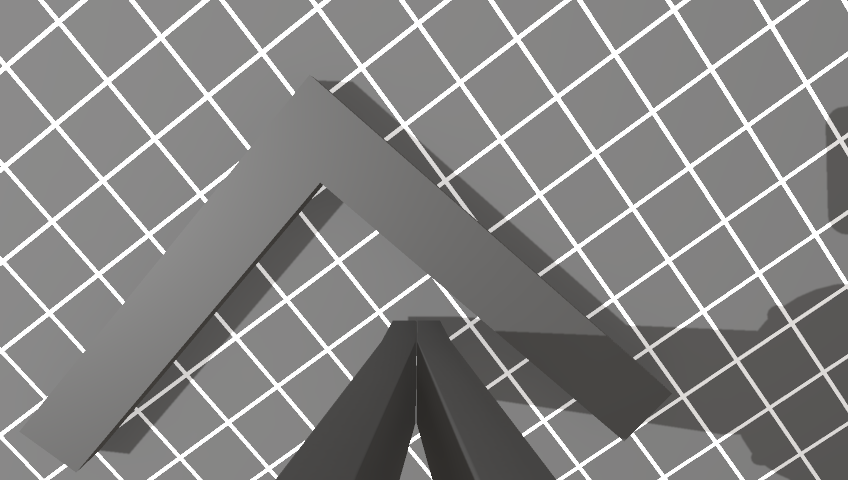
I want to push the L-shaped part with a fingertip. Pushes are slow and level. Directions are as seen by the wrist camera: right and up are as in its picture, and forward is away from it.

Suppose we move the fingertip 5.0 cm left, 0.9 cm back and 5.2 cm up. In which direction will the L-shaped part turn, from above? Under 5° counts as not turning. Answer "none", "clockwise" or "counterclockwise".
none

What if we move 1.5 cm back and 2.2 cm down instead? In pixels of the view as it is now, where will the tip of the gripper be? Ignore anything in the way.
(415, 461)

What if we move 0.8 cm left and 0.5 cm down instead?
(387, 375)
